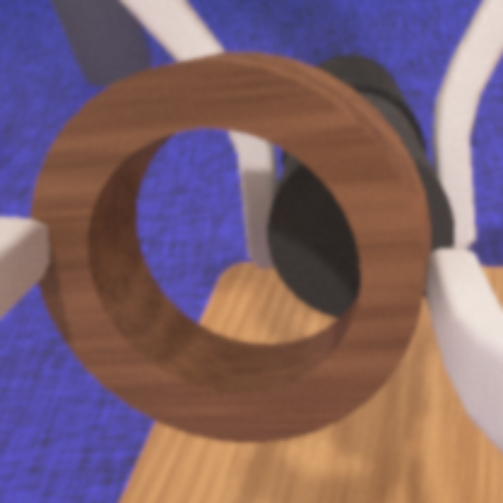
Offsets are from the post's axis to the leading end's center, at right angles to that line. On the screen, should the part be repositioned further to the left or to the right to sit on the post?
It should be repositioned further to the right.
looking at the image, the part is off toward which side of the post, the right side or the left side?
the left side
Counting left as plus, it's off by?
14.1 mm
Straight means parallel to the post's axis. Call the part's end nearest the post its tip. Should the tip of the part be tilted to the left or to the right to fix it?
The tip should be tilted to the left.
